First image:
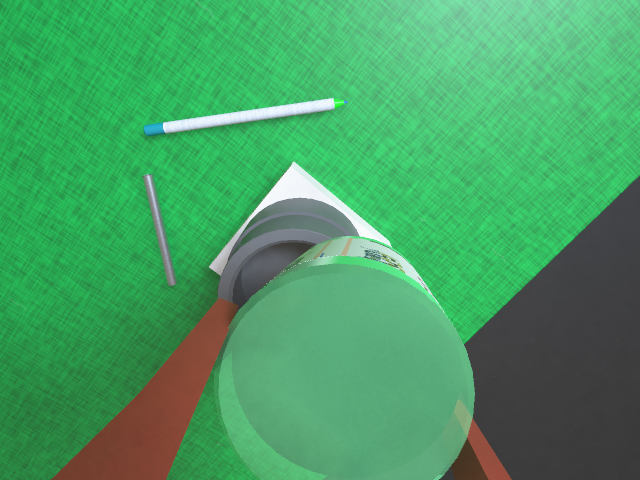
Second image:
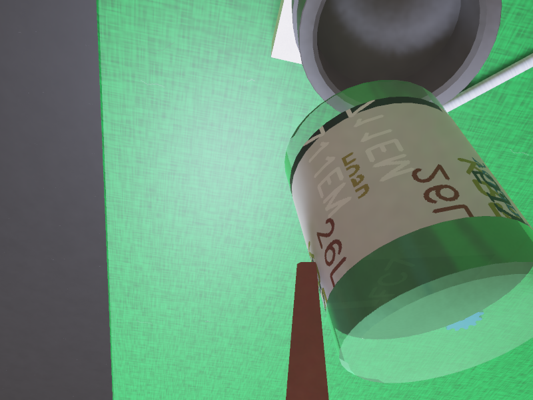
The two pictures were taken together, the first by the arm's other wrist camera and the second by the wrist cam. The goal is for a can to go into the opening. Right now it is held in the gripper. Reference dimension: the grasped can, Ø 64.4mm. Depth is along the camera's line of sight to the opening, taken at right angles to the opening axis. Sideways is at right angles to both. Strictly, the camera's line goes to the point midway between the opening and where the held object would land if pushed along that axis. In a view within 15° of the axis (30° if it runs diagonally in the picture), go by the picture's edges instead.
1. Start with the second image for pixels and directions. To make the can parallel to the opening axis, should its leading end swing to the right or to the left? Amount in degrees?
6° right

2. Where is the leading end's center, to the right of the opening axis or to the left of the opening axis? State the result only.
Left

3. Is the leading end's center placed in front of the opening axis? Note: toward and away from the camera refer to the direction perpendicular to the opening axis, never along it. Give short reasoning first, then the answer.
The second image: leading end at (363, 148), opening at (397, 35)
The first image: leading end at (352, 309), opening at (294, 302)
Let g be the gap along the axis, d the offset away from the second image's camera, and s the offset to the right in the second image
s ≈ -28.6 mm
In the second image it looks 29.1 mm out along the axis: 0.39 g + 0.91 d + 0.16 s = 29.1
In the first image it looks -0.8 mm out along the axis: 0.46 g - 0.88 d + 0.15 s = -0.8
Solving: g = 43.1 mm, d = 18.5 mm
So: No

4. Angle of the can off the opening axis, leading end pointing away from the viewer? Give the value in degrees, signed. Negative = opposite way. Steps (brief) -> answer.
Leading end at (363, 148)
50 mm back along its center line: (412, 249)
If it were straight, that would be at (386, 235)
The difference has a component of 25.1 px away from the viewer
At about 2.28 px/mm, that's 25.1 / 2.28 = 11.0 mm
Its tail end leans asin(11.0 / 50) = 13° that way, so its leading end points toward the viewer
So: -13
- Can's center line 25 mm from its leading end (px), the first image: (349, 326)
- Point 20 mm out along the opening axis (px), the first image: (291, 320)
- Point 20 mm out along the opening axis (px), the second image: (407, 53)
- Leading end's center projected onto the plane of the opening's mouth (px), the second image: (350, 99)
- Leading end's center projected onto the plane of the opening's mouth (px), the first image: (347, 271)

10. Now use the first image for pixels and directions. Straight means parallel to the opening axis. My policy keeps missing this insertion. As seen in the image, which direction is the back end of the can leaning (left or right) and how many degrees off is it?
Left, 6 degrees

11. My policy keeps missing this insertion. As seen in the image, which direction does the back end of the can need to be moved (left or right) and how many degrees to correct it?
Right, 6 degrees
